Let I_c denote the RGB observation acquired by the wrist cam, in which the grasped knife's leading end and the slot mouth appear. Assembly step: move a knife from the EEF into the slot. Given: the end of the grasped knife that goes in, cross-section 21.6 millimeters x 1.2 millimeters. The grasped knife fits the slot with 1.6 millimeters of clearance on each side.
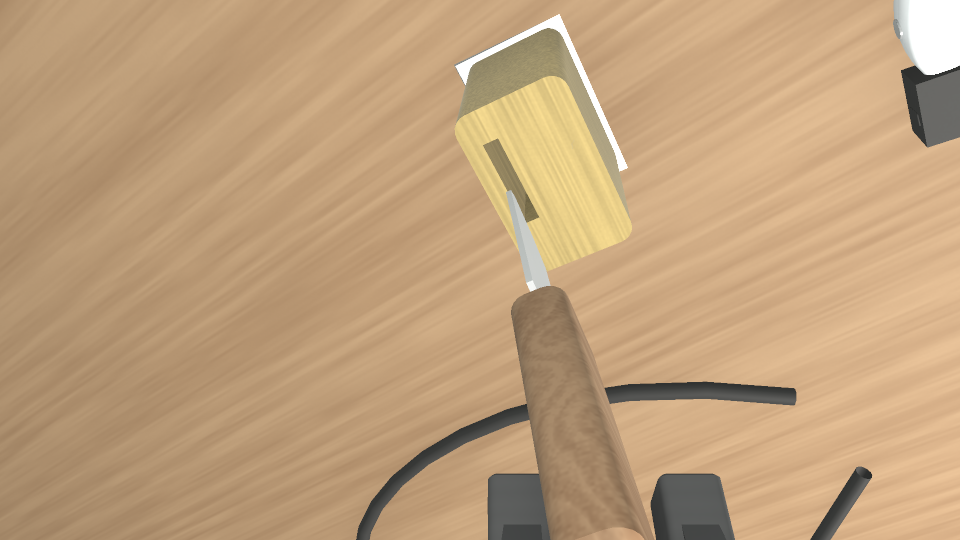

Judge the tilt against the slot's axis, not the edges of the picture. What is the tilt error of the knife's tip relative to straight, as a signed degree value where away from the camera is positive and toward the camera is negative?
+4°
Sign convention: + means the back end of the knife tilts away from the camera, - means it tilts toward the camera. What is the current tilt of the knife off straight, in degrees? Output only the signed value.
-4
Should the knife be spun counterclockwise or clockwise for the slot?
Counterclockwise
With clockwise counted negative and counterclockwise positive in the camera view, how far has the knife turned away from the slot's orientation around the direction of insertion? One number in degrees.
-4°
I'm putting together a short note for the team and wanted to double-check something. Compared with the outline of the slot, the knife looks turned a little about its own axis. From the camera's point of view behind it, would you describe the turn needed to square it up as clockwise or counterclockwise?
Counterclockwise
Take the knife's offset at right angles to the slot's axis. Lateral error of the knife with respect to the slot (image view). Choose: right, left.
Right
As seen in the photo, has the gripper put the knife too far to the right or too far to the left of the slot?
It has put it too far to the right.
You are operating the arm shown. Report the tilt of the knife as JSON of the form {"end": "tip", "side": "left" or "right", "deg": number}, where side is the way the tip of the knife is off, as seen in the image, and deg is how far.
{"end": "tip", "side": "left", "deg": 7}
